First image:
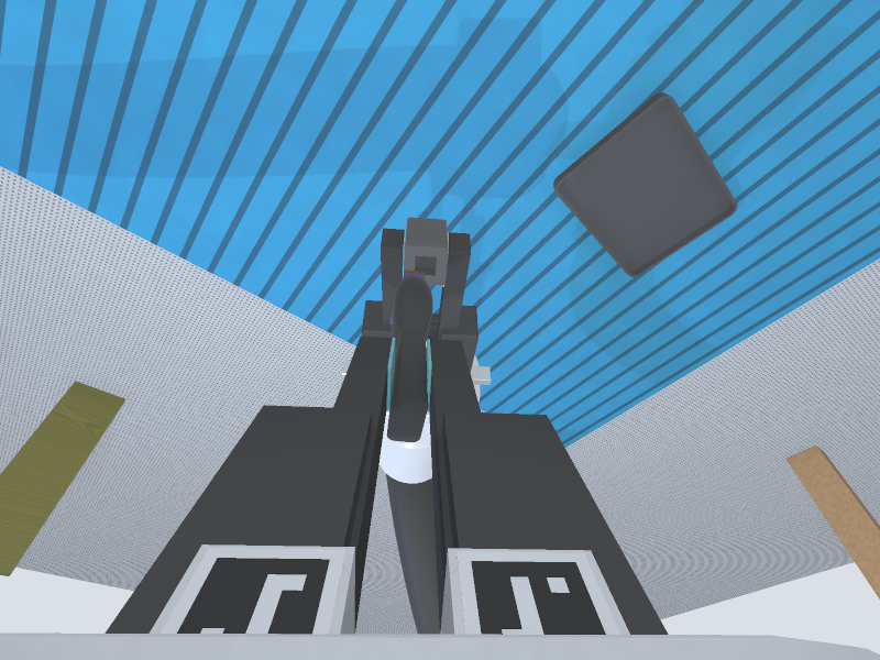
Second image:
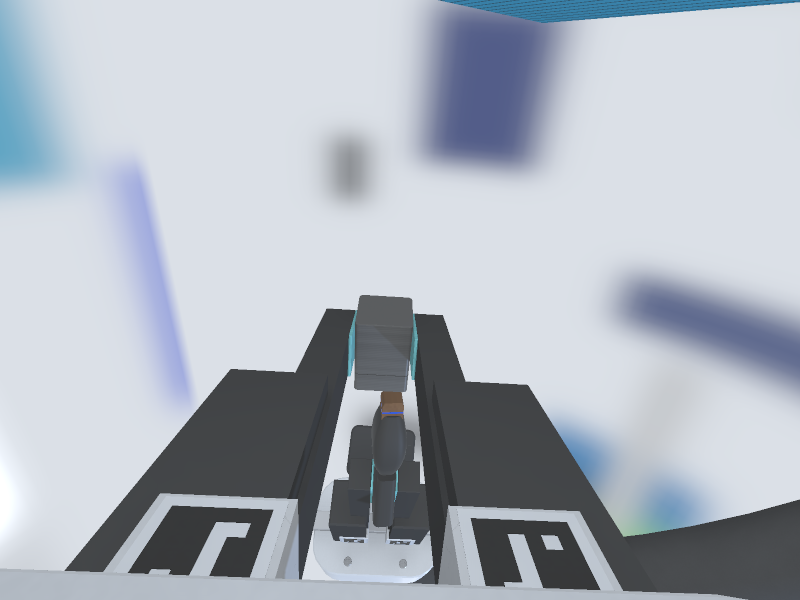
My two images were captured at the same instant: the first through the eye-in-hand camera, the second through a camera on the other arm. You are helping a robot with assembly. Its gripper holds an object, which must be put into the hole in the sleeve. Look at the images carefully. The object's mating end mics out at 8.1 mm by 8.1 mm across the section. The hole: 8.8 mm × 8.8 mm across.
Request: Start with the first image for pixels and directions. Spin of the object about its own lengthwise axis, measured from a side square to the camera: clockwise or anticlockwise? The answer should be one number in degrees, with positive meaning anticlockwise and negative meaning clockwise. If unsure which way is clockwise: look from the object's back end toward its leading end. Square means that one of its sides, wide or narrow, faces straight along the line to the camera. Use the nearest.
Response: -7
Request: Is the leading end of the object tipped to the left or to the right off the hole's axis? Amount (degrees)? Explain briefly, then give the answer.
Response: Leading end at [413, 277]
50 mm back along its center line: [409, 366]
If it were straight, that would be at [407, 366]
The difference has a component of 1.6 px to the right
At about 3.32 px/mm, that's 1.6 / 3.32 = 0.5 mm
Its back end leans asin(0.5 / 50) = 1° that way, so its leading end points to the left
=> left, 1 deg
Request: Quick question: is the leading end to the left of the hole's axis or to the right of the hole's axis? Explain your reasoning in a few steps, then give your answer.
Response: Leading end at [413, 277], hole at [425, 266]
Gap along the axis ≈ 13.2 mm
Pushed straight in, it lands at [414, 260]
Its miss has a component of 11.4 px to the left
Scale that way ≈ 2.42 px/mm
Offset = 11.4 / 2.42 = 4.7 mm
=> left
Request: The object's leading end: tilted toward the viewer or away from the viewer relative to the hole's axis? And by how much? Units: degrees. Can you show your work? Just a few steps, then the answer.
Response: Leading end at [413, 277]
50 mm back along its center line: [409, 366]
If it were straight, that would be at [407, 366]
The difference has a component of 0.0 px toward the viewer
At about 2.42 px/mm, that's 0.0 / 2.42 = 0.0 mm
Its back end leans asin(0.0 / 50) = 0° that way
=> 0 deg
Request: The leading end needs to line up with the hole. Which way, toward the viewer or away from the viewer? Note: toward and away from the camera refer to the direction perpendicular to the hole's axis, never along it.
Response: away
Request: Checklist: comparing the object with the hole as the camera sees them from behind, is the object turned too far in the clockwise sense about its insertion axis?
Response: Yes
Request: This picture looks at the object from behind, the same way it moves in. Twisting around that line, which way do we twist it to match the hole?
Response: Counterclockwise.
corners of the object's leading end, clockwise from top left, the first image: [406, 269], [422, 272], [420, 286], [403, 283]
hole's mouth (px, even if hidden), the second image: [381, 373]
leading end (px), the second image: [392, 396]
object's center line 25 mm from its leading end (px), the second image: [388, 441]
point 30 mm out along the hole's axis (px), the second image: [377, 431]
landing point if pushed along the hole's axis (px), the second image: [394, 370]
